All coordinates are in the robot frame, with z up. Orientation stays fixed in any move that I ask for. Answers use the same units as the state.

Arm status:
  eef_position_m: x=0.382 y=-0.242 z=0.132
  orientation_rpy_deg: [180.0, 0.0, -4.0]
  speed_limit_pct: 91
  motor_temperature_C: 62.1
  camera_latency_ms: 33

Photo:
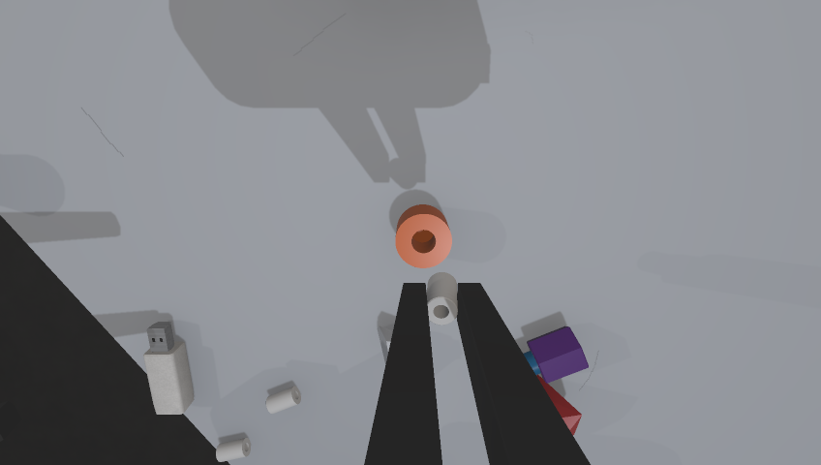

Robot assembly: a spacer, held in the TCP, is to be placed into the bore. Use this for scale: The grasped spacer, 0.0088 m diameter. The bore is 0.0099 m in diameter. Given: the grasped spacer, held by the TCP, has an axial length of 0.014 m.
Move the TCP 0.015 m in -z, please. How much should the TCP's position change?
x=0.000 y=0.000 z=-0.015
